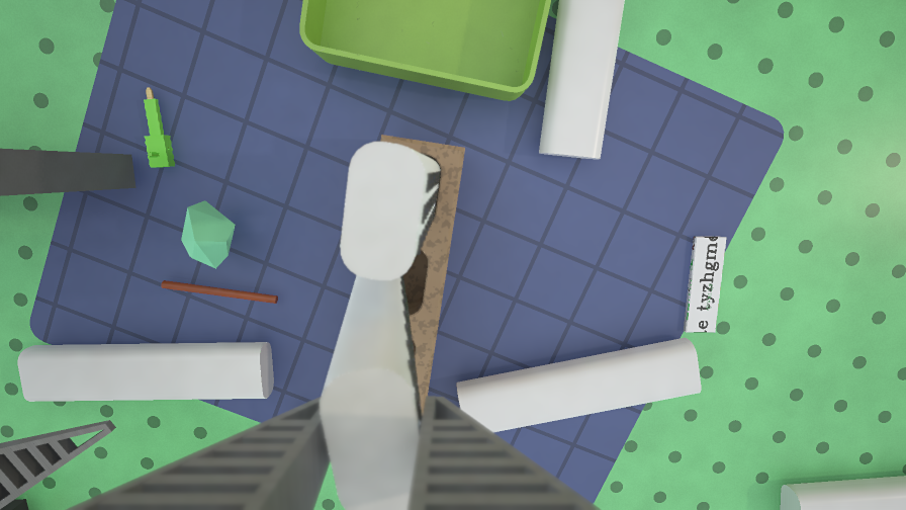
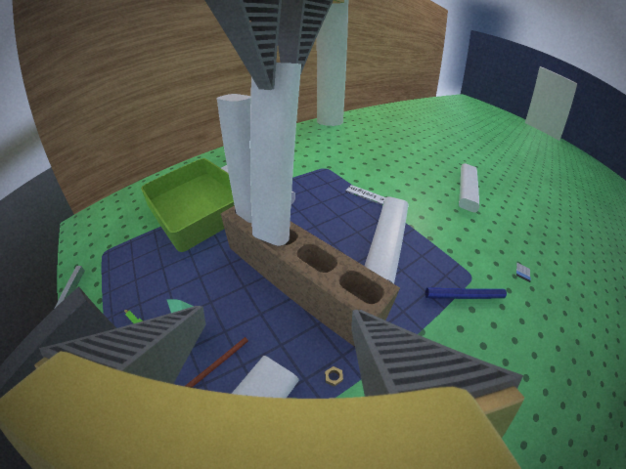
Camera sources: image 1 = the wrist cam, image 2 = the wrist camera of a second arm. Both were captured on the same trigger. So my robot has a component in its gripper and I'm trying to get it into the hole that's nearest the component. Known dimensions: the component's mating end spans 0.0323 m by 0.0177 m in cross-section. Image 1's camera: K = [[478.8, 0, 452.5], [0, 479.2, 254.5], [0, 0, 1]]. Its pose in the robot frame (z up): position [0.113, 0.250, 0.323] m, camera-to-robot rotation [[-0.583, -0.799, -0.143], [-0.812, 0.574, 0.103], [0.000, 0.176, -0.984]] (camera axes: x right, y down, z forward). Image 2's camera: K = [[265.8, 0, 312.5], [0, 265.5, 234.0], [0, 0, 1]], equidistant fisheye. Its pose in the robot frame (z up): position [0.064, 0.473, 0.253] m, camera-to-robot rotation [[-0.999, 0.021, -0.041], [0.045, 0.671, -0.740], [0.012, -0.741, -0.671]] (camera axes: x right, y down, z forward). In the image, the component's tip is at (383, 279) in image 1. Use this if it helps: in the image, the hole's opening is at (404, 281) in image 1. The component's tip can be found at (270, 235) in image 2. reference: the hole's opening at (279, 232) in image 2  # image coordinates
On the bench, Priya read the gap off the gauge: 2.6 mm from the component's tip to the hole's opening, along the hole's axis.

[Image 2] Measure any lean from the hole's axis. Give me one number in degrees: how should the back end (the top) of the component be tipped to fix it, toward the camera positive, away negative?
+5°
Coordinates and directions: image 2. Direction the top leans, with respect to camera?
Away from the camera.
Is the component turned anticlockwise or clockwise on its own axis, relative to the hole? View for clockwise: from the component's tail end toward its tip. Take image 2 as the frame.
Anticlockwise
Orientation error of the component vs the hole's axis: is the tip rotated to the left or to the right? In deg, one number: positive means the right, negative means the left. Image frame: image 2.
-6
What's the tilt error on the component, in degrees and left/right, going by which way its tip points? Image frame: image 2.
6° left
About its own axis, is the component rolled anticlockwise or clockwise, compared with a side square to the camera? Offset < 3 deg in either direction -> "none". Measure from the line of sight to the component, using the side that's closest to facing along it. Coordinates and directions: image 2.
Clockwise
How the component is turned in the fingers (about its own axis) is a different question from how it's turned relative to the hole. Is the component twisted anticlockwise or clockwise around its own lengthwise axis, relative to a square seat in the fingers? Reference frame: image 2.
Anticlockwise
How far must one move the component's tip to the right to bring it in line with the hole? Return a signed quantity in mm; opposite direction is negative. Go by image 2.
7.9
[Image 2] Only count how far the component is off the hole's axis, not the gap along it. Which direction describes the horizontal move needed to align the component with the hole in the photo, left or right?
Right
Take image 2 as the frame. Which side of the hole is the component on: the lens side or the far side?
the lens side
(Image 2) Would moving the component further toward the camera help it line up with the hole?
No
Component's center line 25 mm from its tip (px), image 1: (382, 293)
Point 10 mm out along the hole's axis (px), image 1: (402, 286)
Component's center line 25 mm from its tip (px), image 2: (270, 210)
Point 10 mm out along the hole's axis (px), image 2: (278, 223)
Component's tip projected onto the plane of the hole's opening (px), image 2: (270, 238)
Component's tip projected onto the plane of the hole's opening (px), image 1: (384, 277)
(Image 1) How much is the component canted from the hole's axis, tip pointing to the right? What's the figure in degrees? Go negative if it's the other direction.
-7
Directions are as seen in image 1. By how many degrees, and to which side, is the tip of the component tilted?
7° to the left
